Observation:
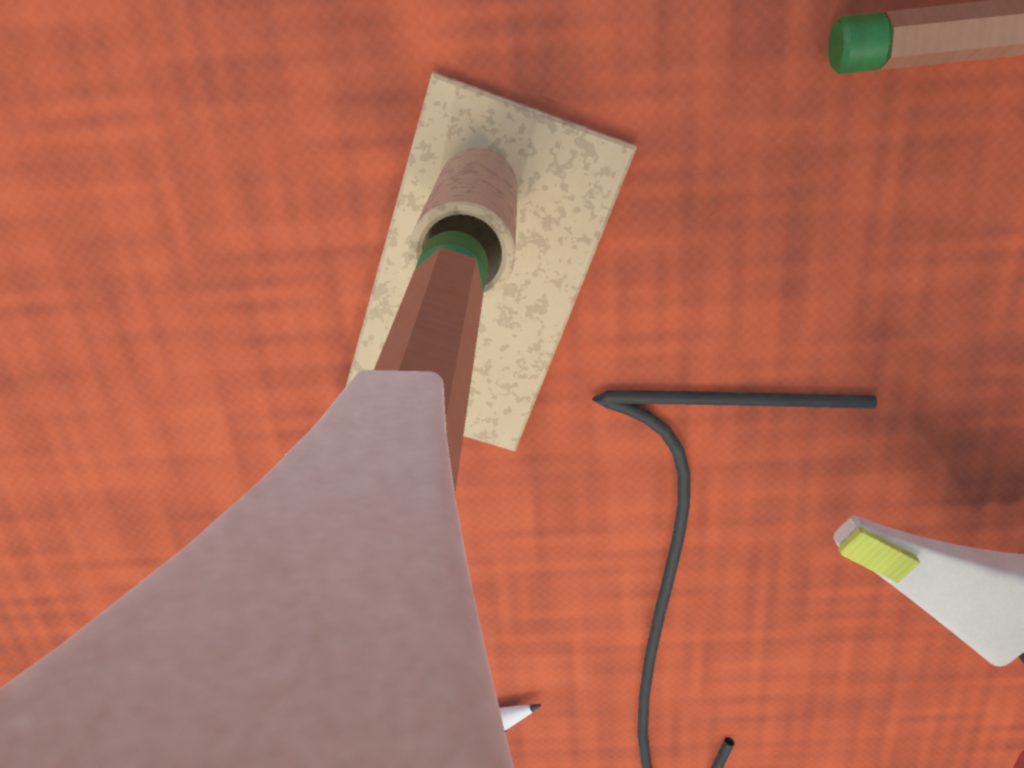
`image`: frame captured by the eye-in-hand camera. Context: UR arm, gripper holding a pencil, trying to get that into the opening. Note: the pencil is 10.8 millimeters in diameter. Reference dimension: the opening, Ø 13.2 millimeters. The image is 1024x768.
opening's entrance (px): (461, 255)
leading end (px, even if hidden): (454, 262)
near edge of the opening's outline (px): (471, 216)
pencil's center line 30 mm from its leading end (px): (434, 336)
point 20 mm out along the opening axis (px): (451, 298)
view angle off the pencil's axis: 18°
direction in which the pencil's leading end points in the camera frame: [0.01, -0.44, 0.90]
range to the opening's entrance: 12.9 cm
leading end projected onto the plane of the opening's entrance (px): (455, 256)
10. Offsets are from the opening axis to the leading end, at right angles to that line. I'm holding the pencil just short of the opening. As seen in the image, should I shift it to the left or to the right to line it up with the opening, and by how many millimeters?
To the right, 1 mm
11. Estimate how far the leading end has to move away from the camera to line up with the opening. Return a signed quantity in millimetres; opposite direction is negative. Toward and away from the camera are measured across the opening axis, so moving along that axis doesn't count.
0
